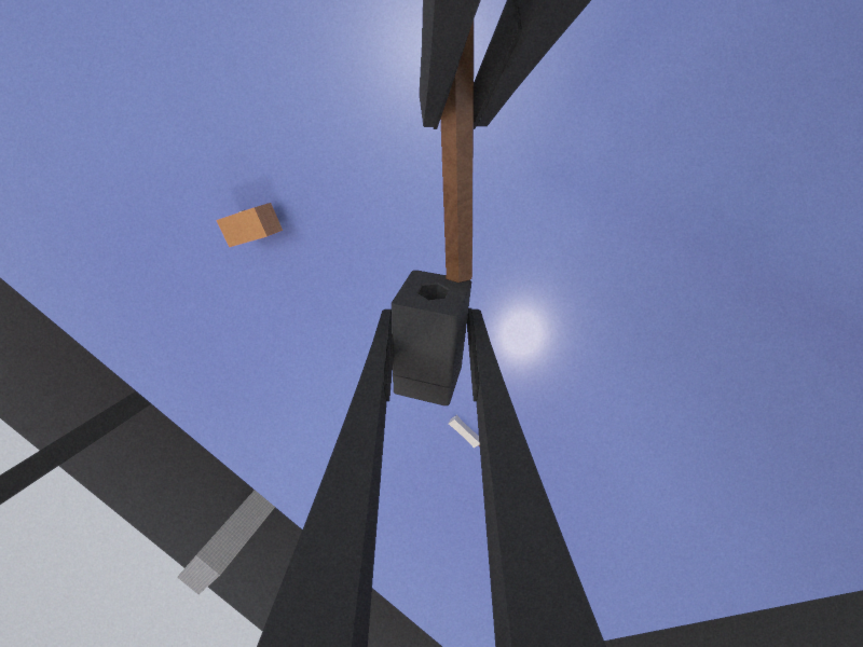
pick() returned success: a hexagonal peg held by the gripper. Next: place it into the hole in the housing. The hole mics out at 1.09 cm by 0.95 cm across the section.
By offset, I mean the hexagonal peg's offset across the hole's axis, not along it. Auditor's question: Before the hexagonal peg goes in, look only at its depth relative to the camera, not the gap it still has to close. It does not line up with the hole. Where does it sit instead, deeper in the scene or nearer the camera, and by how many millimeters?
Deeper in the scene, 10.1 mm

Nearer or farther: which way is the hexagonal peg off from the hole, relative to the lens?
Farther

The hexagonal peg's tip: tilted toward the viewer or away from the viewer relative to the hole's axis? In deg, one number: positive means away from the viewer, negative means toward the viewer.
-2

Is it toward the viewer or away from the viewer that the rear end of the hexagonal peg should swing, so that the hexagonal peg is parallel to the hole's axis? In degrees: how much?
2° toward

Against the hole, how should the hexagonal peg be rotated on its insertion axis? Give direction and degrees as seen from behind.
Clockwise 9°

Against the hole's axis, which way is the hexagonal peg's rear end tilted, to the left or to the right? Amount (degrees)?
6° left

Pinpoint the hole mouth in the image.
x=433, y=291

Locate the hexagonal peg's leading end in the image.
x=459, y=276

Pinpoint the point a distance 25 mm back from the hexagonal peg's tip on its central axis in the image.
x=458, y=209

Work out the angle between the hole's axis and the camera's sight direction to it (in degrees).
57

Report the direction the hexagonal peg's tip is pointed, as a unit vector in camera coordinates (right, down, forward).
[0.05, 0.82, 0.57]

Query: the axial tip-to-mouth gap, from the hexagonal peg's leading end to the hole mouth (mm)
0.6

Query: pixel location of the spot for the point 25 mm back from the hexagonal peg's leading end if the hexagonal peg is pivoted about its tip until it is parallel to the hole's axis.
x=465, y=210

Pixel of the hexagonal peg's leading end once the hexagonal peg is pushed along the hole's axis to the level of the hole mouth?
x=459, y=277
